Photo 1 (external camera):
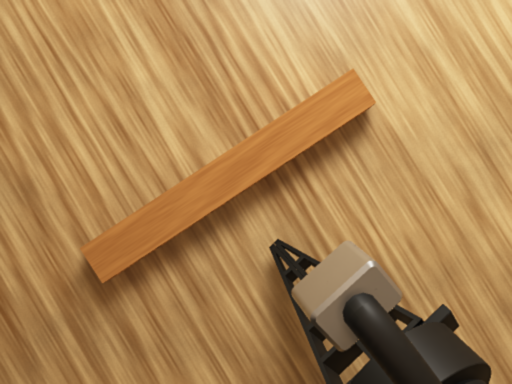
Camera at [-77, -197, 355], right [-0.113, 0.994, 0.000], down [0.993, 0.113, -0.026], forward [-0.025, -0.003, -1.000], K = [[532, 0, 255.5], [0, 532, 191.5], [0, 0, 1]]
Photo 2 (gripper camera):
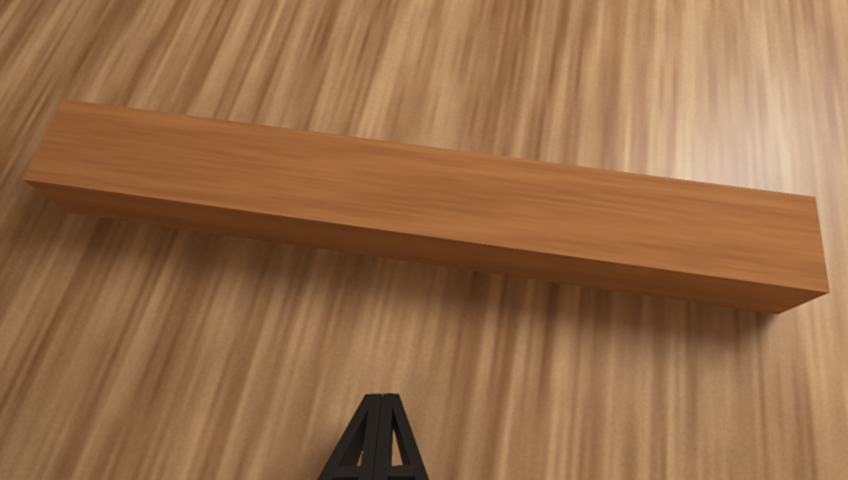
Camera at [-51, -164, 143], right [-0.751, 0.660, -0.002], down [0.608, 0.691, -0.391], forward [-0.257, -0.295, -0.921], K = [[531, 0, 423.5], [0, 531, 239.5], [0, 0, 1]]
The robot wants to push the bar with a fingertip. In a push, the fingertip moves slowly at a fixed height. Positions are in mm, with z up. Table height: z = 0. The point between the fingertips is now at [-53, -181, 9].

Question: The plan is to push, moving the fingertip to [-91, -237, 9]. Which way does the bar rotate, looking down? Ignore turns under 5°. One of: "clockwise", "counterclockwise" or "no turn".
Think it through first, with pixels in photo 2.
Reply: The push goes from [382, 402] to [361, 165].
In photo 2, it goes mostly up.
The center of mass is at [415, 205].
The push's line passes left of the center of mass.
Pushing up, left of the center of mass, turns it clockwise.
Answer: clockwise
